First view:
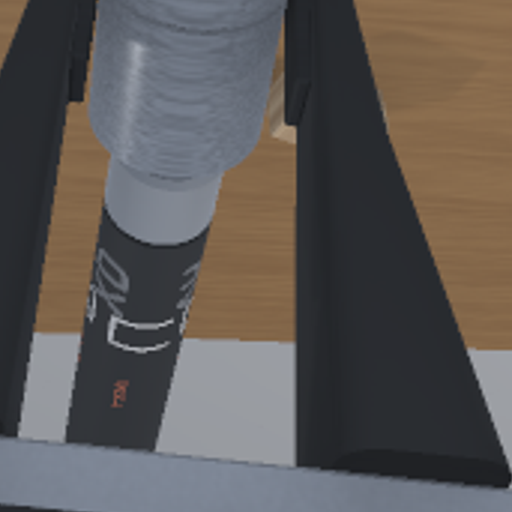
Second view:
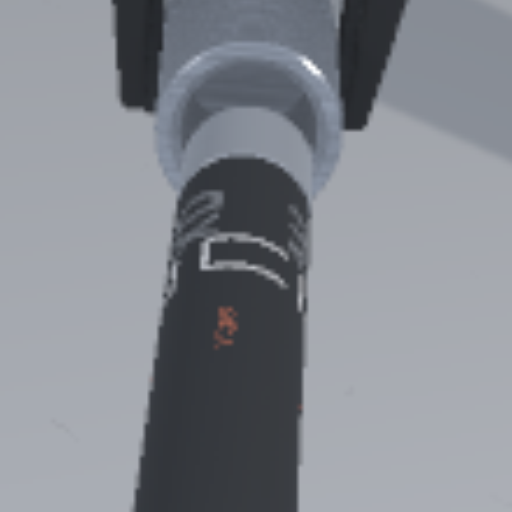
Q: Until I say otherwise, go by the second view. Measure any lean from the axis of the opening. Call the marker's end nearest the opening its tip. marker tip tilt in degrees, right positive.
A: 2
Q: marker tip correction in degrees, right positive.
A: -2
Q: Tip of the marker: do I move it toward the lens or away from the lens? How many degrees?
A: Away from the lens, 3°
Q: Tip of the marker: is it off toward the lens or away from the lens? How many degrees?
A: Toward the lens, 3°
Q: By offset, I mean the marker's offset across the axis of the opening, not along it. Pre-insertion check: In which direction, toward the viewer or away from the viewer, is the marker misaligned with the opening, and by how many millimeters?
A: Away from the viewer, 1.1 mm
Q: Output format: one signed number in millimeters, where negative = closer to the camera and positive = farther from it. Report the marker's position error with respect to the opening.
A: 1.1
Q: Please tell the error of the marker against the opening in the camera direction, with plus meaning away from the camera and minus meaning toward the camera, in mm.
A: +1.1 mm
